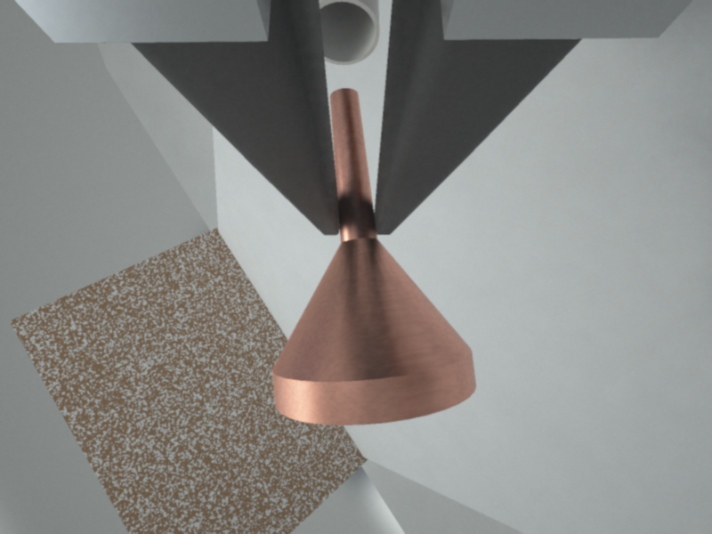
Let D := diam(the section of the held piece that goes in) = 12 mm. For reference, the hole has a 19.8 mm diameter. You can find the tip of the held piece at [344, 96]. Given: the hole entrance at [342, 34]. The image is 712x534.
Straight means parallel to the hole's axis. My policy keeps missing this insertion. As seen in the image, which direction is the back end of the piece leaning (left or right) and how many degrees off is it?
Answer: Right, 6 degrees
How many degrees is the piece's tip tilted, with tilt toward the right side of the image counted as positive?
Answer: -6°
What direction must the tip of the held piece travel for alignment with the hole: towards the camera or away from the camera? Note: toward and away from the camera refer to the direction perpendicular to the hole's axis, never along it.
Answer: Towards
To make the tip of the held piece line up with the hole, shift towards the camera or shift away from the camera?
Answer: Towards
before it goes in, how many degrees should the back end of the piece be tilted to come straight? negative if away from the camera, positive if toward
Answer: +12°
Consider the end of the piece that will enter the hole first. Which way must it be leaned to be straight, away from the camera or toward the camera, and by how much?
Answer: Away from the camera, 12°
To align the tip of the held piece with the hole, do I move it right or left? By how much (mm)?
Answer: Left, 0.6 mm
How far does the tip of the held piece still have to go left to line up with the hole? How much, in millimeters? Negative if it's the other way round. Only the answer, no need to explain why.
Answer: 0.6
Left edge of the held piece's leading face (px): [329, 97]
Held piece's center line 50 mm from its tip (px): [359, 243]
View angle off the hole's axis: 40°
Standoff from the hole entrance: 9.0 mm
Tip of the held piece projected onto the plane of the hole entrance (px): [344, 74]
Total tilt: 14°
